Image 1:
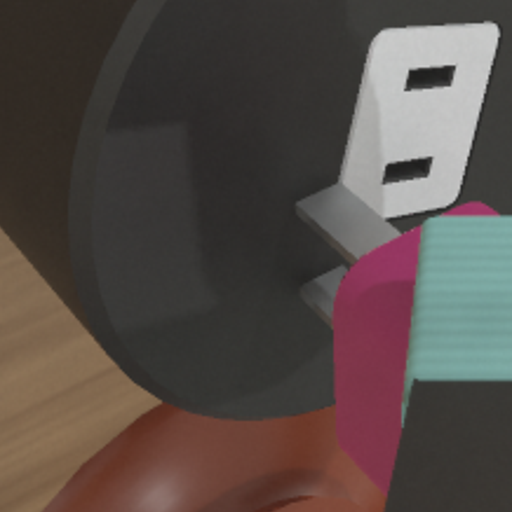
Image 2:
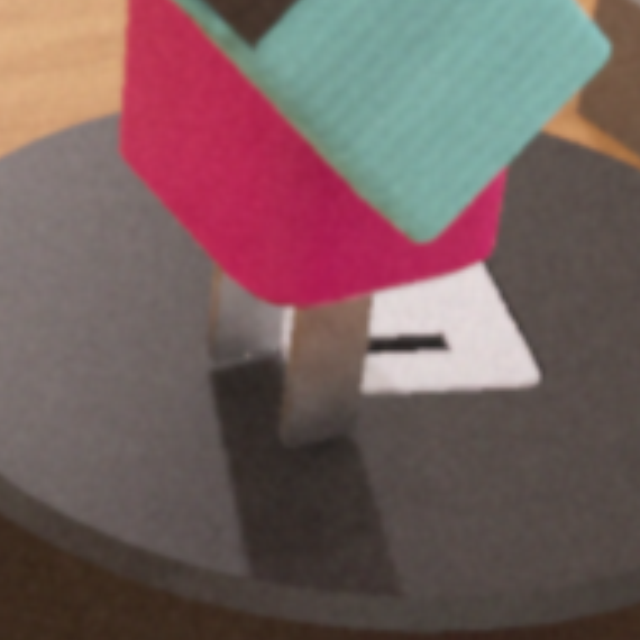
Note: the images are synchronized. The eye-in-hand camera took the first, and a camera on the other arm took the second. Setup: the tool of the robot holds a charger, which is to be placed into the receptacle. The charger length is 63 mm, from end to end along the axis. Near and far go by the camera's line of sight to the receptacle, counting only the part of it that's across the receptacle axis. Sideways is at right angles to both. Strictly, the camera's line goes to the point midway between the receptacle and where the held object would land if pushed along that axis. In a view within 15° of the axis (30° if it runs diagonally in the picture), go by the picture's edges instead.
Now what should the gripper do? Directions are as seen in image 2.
Roll the charger 17° clockwise, as seen from its rear end. Shift the charger 8.1 mm right and 16.4 mm away from the camera. Then push it straight in.
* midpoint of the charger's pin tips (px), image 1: (318, 238)
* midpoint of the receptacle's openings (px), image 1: (419, 124)
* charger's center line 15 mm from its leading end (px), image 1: (392, 306)
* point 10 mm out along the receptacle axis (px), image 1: (471, 160)
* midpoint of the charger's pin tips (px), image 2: (279, 394)
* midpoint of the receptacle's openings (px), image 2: (386, 303)
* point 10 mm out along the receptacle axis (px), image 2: (399, 204)
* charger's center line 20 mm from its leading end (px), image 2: (302, 184)
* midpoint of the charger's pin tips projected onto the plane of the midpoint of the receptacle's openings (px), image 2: (279, 398)
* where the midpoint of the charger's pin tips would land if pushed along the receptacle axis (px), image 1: (316, 236)
